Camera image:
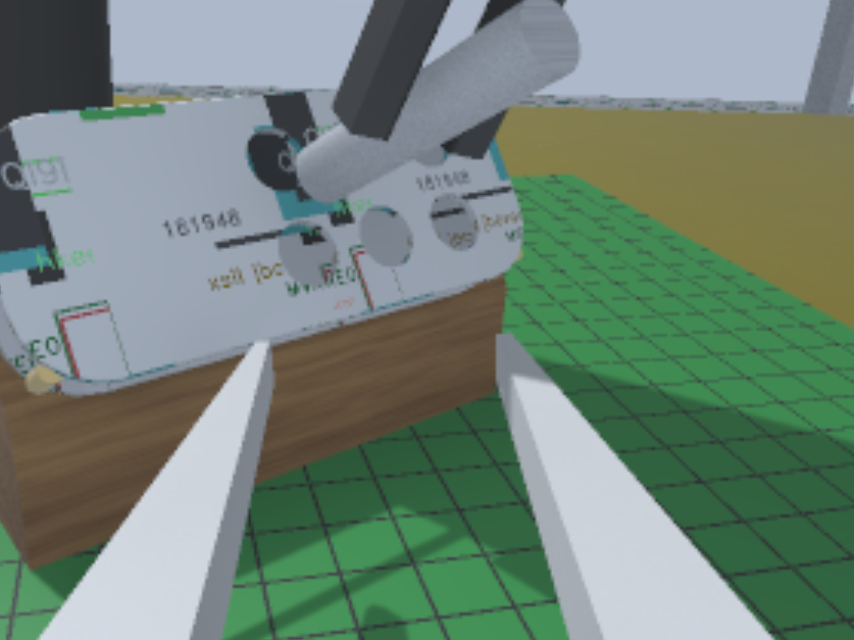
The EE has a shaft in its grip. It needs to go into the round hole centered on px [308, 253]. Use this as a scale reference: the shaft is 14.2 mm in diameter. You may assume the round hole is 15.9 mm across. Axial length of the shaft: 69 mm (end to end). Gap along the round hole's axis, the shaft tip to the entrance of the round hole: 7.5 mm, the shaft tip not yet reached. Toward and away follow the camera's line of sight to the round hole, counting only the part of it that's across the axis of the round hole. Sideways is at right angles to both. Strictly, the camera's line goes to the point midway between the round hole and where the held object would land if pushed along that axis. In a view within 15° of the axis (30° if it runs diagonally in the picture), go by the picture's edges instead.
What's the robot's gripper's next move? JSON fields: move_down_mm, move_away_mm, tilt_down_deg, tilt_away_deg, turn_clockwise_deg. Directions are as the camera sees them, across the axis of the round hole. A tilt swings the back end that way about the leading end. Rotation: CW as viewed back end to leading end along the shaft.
{"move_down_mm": 12.9, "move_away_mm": -10.7, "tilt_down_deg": -4, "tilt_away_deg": -1, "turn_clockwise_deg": 0}

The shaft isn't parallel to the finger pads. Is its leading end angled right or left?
left

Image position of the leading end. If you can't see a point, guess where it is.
[322, 173]

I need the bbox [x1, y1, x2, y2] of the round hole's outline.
[278, 220, 338, 285]

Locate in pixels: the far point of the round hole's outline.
[331, 236]

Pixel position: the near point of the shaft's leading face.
[302, 187]

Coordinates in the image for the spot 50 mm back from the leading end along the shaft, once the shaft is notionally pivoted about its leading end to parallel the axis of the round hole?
[458, 66]

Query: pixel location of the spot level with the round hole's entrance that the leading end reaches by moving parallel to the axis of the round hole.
[306, 185]
